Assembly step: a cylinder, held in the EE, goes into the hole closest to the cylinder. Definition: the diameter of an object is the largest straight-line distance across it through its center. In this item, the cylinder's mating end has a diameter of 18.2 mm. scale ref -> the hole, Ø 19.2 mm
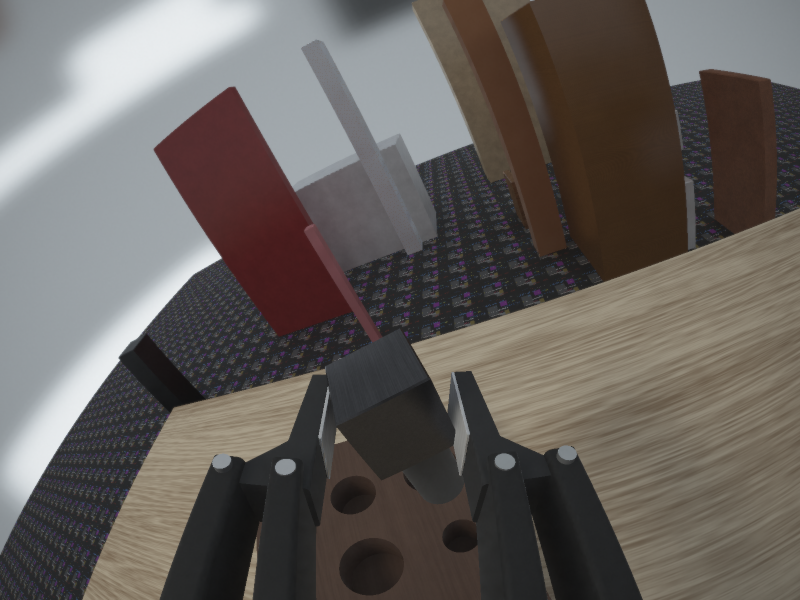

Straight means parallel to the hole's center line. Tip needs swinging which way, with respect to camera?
Toward the camera.
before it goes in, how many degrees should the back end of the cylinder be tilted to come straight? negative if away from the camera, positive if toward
-2.3°
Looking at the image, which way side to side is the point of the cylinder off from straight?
Right
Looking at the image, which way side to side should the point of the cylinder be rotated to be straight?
Left
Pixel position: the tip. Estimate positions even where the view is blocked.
[442, 485]
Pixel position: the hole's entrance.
[461, 535]
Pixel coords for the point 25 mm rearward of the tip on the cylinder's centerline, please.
[421, 453]
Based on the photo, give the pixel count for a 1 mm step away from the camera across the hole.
1.7
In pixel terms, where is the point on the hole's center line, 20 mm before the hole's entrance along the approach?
[459, 518]
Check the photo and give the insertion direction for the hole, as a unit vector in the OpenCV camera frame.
[0.20, 0.86, 0.47]
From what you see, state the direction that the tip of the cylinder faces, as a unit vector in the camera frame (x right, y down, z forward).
[0.38, 0.79, 0.49]
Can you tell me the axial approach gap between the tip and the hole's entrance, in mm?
51.8
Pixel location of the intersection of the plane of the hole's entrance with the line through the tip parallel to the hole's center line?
[453, 537]
